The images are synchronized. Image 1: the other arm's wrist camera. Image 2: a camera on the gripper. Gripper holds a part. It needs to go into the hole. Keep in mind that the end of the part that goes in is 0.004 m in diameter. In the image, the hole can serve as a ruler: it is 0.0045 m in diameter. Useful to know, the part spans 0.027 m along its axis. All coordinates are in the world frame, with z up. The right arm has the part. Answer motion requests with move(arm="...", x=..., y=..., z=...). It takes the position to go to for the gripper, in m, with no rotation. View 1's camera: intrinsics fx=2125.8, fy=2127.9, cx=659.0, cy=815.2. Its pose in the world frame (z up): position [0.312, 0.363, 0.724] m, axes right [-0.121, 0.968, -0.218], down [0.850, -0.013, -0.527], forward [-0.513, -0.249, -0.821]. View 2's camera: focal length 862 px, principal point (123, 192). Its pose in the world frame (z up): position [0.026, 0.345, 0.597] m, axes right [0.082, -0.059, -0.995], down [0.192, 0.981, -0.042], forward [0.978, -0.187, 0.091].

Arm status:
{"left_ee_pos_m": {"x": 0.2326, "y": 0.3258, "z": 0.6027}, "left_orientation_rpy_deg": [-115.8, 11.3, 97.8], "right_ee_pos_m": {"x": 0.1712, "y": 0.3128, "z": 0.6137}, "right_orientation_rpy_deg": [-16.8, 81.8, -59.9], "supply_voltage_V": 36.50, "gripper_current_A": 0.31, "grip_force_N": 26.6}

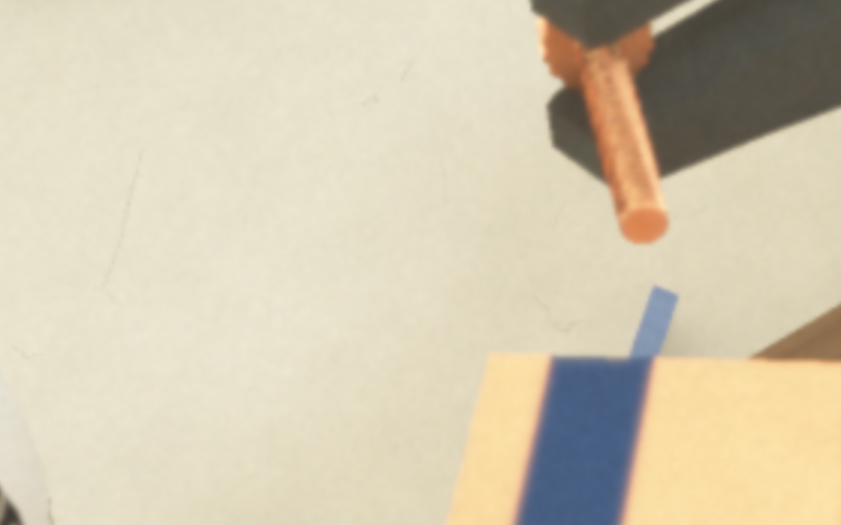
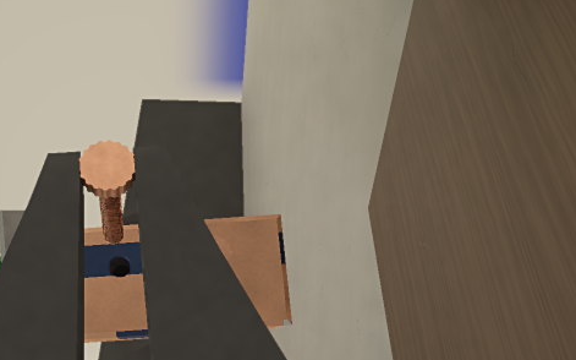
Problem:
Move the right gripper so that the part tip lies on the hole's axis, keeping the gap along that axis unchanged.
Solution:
move(arm="right", x=0.1712, y=0.3162, z=0.6131)
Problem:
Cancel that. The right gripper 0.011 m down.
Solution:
move(arm="right", x=0.1712, y=0.3128, z=0.6027)
